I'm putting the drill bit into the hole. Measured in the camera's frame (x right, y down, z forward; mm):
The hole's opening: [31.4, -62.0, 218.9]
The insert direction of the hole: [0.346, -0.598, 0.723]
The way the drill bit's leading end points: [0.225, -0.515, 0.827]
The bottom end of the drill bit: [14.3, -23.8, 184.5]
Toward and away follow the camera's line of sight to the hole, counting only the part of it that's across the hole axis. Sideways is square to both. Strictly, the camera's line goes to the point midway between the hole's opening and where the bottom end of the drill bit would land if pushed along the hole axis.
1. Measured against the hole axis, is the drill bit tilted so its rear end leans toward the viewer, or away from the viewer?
toward
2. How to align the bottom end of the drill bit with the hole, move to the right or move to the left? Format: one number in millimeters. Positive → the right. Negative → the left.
-4.5
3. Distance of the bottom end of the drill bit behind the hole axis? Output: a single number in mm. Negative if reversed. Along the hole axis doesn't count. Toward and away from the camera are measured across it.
6.2
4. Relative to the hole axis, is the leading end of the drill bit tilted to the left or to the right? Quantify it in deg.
3.5 degrees left
